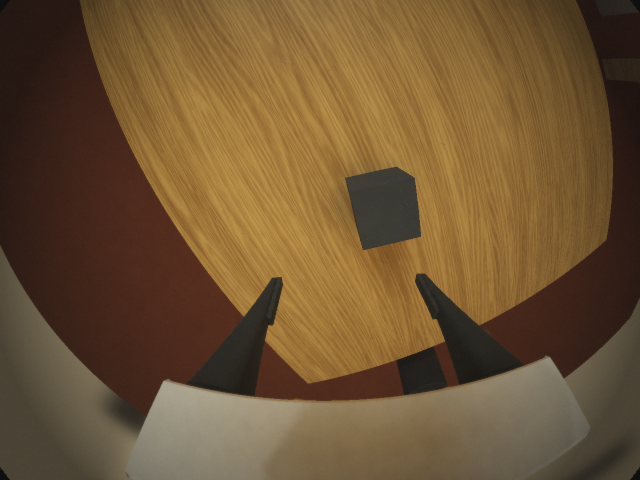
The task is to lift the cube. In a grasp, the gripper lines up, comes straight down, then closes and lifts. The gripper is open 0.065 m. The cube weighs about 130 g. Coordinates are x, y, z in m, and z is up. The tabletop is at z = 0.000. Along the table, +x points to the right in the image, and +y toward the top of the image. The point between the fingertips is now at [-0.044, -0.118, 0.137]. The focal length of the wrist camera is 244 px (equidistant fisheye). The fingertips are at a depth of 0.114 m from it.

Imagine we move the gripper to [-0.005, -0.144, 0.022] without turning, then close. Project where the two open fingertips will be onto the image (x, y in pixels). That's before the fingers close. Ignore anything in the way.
[344, 232] and [410, 231]

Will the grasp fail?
Yes.

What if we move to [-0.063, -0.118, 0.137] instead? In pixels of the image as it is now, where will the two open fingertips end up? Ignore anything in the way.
[244, 279] and [377, 278]

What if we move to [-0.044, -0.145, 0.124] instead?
[289, 306] and [399, 303]
